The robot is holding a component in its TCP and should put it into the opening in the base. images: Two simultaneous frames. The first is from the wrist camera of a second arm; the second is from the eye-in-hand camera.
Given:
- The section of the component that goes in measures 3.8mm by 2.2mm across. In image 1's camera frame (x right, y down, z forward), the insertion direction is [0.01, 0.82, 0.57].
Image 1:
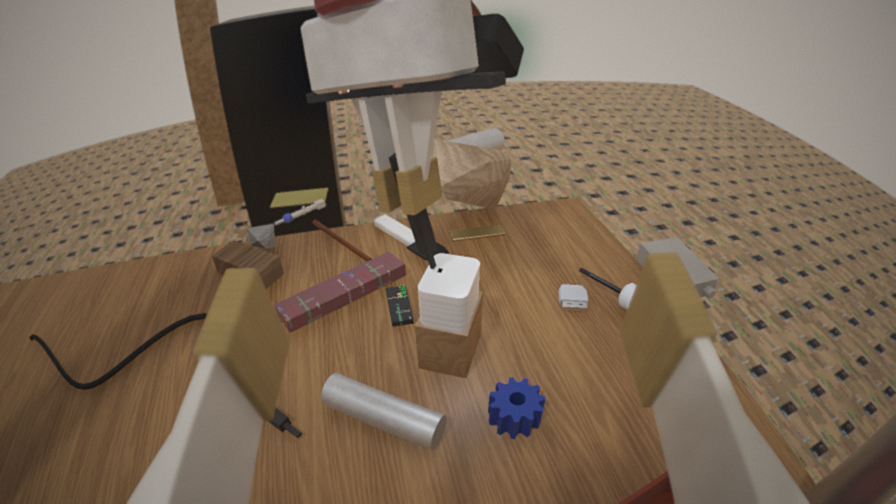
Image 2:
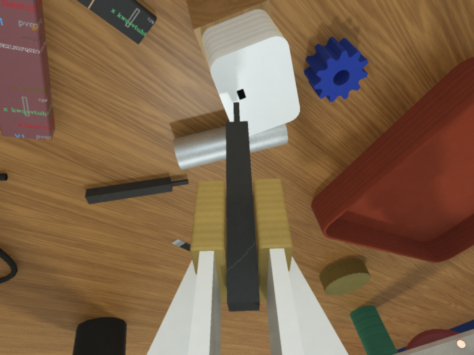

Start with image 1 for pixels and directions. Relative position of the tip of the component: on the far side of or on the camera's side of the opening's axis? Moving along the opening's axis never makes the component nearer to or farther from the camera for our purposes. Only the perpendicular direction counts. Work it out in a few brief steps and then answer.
Image 1: leading end at [433, 267], opening at [440, 270]
Image 2: leading end at [236, 105], opening at [241, 94]
Let g be the gap along the axis, d the offset away from image 1's camera, and s the offset to the right in image 1
s ≈ -3.7 mm
In image 1 it looks 1.9 mm out along the axis: 0.8 g + 0.6 d + 0.01 s = 1.9
In image 2 it looks 3.3 mm out along the axis: 0.56 g - 0.79 d - 0.24 s = 3.3
Solving: g = 3.1 mm, d = -0.9 mm
=> Camera's side
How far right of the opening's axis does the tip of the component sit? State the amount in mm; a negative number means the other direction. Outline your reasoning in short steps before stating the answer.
Leading end at [433, 267], opening at [440, 270]
Gap along the axis ≈ 3.1 mm
Pushed straight in, it lands at [433, 271]
Its miss has a component of 6.3 px left
Scale that way ≈ 1.7 px/mm
Offset = 6.3 / 1.7 = 3.7 mm
=> -3.7
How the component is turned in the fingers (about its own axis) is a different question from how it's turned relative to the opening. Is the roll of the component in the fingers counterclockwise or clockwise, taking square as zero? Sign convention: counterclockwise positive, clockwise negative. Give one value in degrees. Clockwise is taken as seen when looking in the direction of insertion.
1
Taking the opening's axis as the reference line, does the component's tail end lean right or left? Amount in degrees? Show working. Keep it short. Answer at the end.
Leading end at [433, 267]
30 mm back along its center line: [420, 224]
If it were straight, that would be at [431, 223]
The difference has a component of 11.4 px left
At about 1.84 px/mm, that's 11.4 / 1.84 = 6.2 mm
Its tail end leans asin(6.2 / 30) = 12° that way, so its leading end points right
=> Left, 12°
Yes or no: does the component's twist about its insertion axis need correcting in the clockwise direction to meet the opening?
No
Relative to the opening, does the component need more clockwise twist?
No.
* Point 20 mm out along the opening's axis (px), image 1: [439, 242]
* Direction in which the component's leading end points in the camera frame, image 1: [0.22, 0.79, 0.57]
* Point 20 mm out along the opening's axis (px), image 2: [253, 125]
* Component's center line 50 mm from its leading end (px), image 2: [240, 223]
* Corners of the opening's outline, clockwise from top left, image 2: [236, 91], [243, 88], [246, 97], [239, 100]
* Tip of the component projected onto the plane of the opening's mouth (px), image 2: [234, 101]
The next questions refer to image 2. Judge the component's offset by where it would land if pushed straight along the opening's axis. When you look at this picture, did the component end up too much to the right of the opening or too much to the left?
left
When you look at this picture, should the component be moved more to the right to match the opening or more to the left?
right
